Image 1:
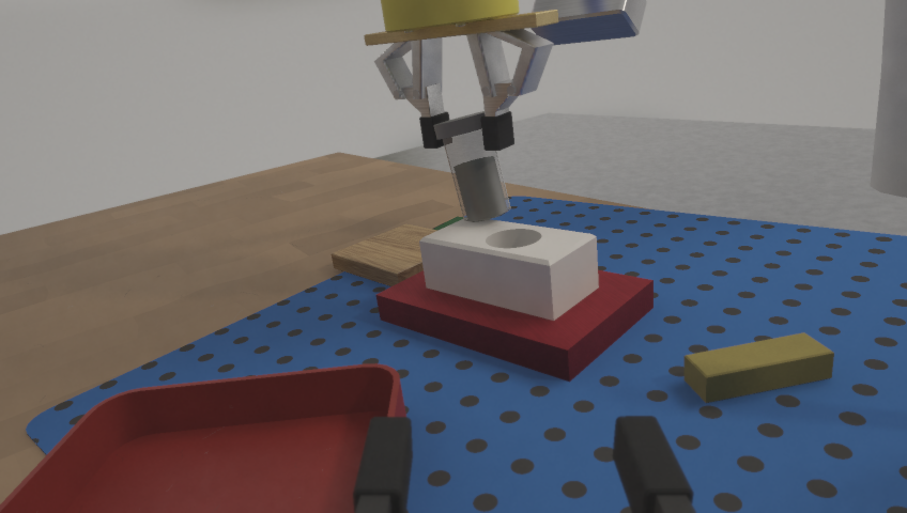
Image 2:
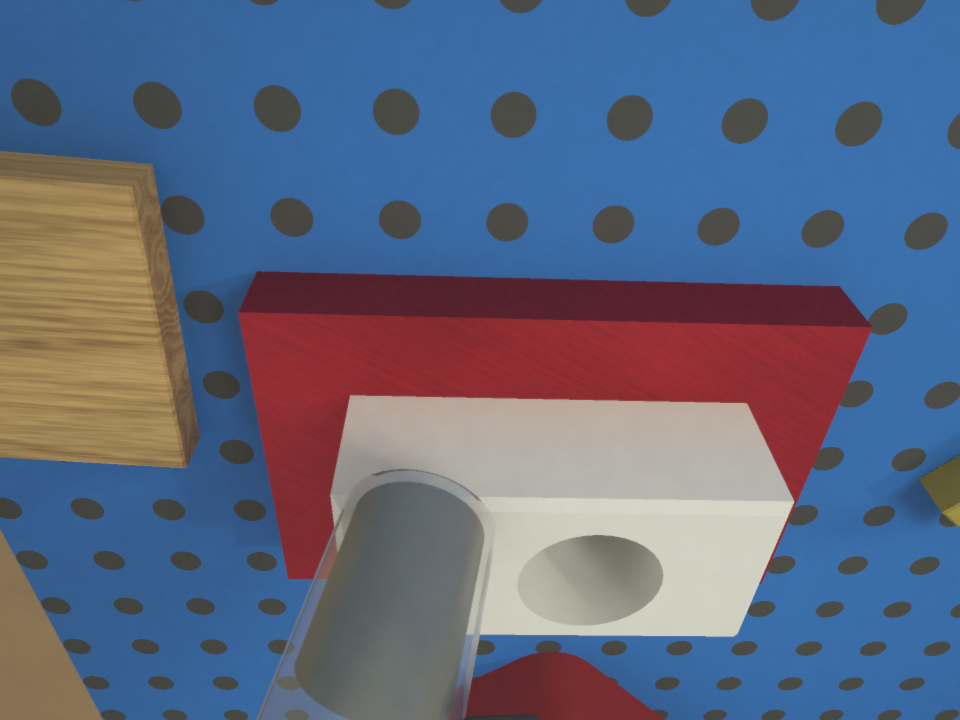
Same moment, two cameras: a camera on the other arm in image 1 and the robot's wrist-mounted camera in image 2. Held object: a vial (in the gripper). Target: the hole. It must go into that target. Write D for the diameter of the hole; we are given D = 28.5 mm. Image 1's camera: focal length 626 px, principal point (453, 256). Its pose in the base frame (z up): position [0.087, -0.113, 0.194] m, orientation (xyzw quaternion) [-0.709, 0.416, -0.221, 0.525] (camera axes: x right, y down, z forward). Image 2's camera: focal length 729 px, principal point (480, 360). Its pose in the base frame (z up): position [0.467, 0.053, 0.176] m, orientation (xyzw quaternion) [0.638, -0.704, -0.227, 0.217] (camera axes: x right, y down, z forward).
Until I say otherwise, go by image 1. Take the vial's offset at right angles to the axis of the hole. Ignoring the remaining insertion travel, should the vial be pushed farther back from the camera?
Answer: No.
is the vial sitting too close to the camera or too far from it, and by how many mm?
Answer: too far from the camera, 36 mm
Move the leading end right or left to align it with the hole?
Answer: right
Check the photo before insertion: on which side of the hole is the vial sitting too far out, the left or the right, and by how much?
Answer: The left, 12 mm
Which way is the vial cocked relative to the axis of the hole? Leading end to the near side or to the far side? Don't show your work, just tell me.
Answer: near side
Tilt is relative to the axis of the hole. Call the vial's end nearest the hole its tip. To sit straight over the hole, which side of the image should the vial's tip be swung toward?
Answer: Left
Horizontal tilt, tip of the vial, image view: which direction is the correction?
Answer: Left
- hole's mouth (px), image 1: (513, 238)
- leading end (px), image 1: (487, 215)
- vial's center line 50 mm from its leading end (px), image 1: (465, 127)
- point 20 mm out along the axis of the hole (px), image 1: (509, 200)
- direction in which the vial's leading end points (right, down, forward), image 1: [0.26, 0.94, 0.24]
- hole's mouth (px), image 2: (590, 583)
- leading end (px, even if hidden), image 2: (421, 520)
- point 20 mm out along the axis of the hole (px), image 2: (605, 679)
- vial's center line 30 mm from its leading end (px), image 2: (374, 681)
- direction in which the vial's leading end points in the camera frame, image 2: [0.16, -0.59, 0.79]
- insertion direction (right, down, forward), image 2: [-0.02, -0.60, 0.80]
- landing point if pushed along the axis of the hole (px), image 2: (421, 510)
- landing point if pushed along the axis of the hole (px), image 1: (488, 219)
